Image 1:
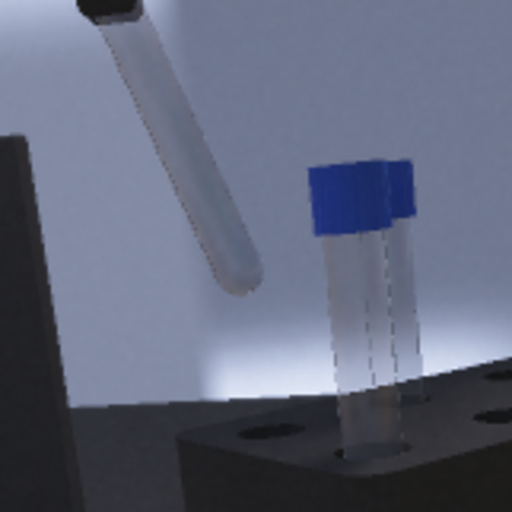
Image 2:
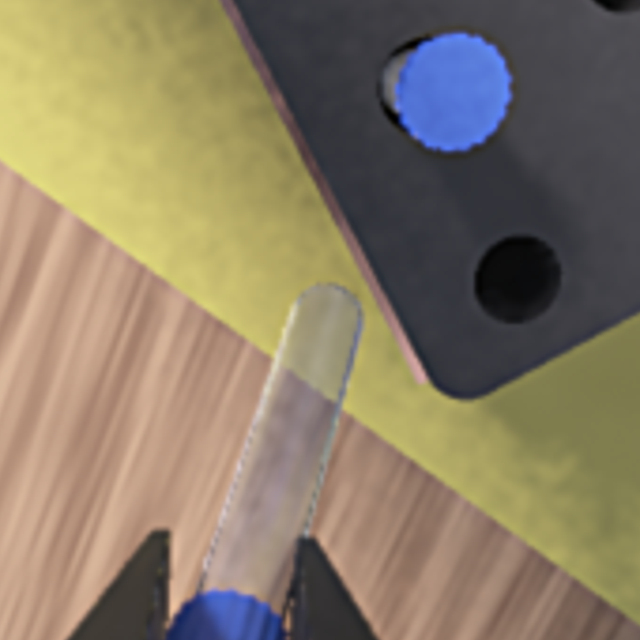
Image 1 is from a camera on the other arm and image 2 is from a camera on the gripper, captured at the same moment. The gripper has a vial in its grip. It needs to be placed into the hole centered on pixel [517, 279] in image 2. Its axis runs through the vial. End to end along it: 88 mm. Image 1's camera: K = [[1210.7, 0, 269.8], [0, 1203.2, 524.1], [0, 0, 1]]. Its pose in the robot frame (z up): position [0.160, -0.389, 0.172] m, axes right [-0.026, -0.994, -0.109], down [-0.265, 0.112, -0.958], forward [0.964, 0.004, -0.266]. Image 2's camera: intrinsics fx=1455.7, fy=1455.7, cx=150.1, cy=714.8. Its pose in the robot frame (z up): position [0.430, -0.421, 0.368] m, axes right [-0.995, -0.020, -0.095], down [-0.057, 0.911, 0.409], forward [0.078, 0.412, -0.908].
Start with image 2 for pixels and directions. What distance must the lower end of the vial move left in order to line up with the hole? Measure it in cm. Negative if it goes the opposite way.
-3.0
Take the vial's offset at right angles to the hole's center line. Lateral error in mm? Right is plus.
-30 mm
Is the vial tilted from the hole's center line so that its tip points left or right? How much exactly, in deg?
8° right
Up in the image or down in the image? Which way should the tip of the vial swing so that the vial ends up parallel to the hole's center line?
down
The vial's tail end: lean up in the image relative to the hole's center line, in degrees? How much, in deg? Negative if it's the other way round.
-18
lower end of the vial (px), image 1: [249, 292]
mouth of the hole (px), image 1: [270, 431]
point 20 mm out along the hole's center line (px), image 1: [259, 330]
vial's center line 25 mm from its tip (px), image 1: [199, 184]
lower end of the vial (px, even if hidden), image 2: [331, 304]
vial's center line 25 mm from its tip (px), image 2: [304, 393]
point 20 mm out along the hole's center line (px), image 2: [536, 298]
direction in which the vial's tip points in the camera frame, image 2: [0.23, -0.66, 0.71]
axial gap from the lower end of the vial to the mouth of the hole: 2.5 cm
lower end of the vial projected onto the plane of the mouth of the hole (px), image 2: [328, 280]
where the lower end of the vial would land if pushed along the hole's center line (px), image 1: [262, 406]
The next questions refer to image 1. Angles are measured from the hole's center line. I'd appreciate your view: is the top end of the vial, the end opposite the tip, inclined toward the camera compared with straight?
No
